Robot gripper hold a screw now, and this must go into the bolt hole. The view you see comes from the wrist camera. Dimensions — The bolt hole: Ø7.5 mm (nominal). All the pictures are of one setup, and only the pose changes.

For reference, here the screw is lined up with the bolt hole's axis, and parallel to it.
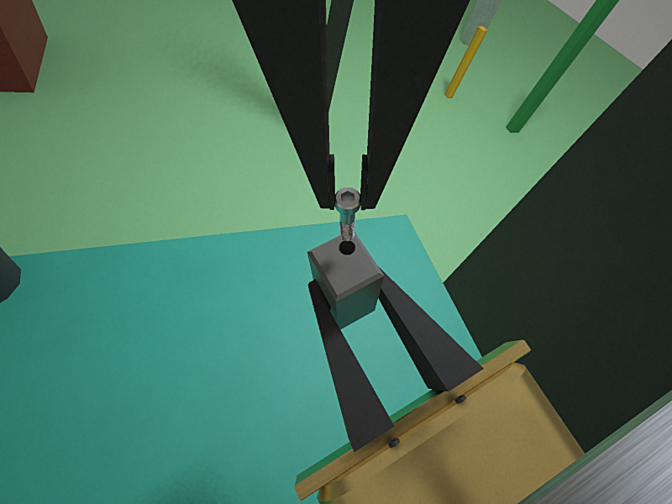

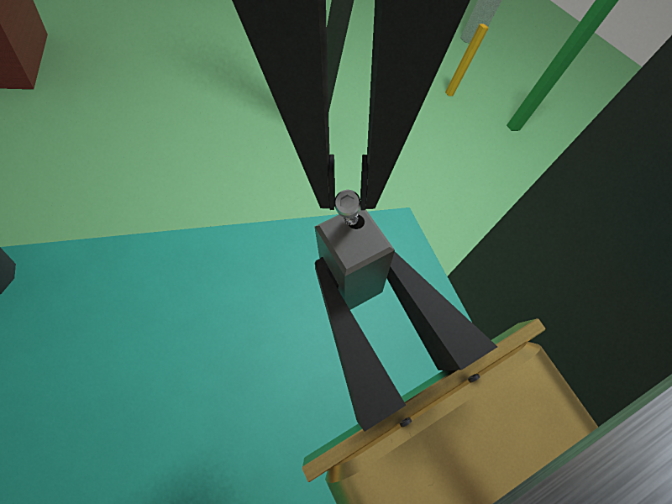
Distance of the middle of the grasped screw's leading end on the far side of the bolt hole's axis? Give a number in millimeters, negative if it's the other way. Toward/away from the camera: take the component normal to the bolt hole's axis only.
0
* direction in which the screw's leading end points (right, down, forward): [0.10, 0.12, 0.99]

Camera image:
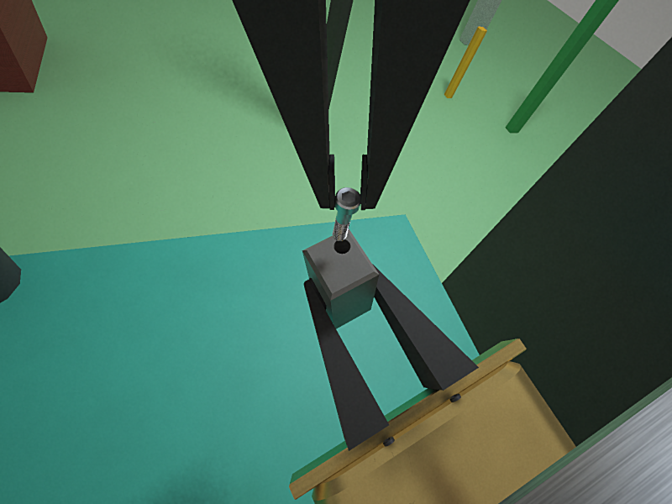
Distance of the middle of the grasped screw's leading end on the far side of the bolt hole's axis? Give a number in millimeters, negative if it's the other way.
-1
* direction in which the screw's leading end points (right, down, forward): [-0.11, 0.44, 0.89]

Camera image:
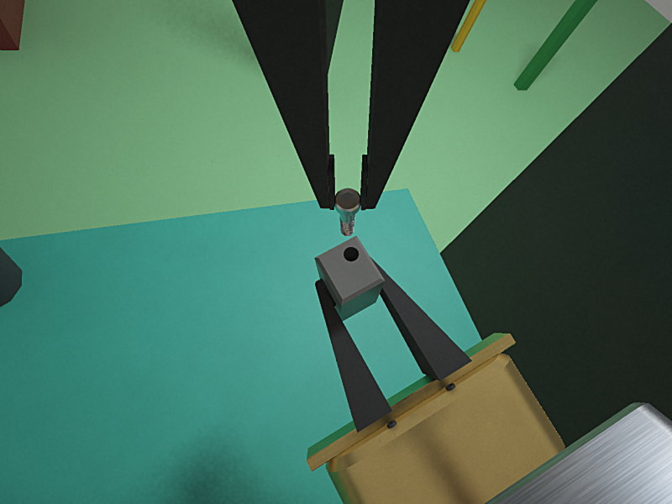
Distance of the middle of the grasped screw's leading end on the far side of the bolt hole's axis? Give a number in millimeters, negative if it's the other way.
2
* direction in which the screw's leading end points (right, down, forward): [0.03, 0.34, 0.94]

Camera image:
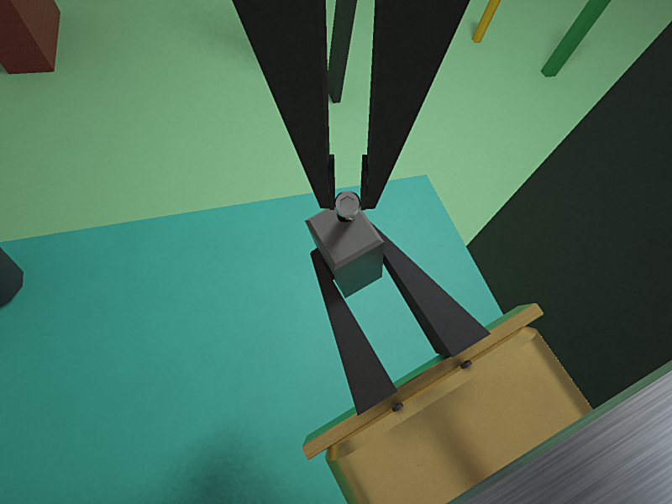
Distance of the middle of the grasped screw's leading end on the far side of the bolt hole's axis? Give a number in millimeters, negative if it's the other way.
-1
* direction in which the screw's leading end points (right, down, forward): [0.08, 0.02, 1.00]

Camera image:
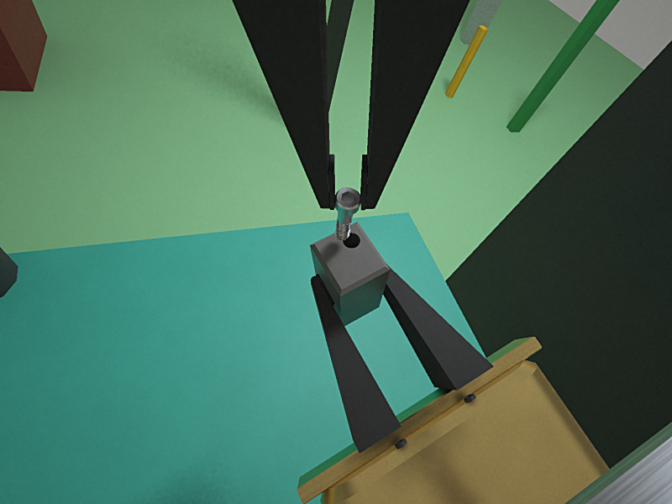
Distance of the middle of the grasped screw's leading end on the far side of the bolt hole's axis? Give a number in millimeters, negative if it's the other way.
0
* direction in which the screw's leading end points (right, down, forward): [-0.07, 0.42, 0.90]

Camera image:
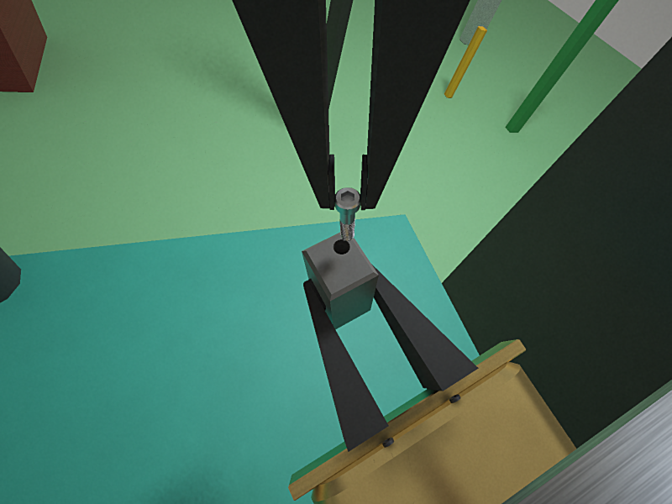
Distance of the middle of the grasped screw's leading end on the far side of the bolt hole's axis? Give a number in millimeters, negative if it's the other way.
0
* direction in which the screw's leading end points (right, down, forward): [0.02, 0.44, 0.90]

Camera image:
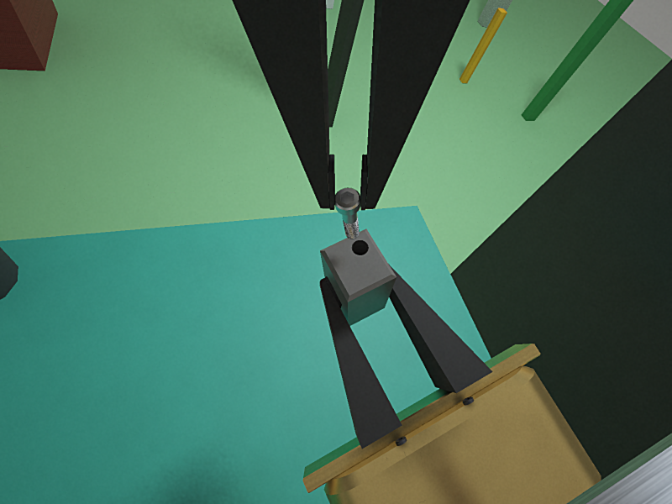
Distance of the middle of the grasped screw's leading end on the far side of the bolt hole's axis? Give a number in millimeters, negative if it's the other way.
1
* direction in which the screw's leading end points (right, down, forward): [0.11, 0.40, 0.91]
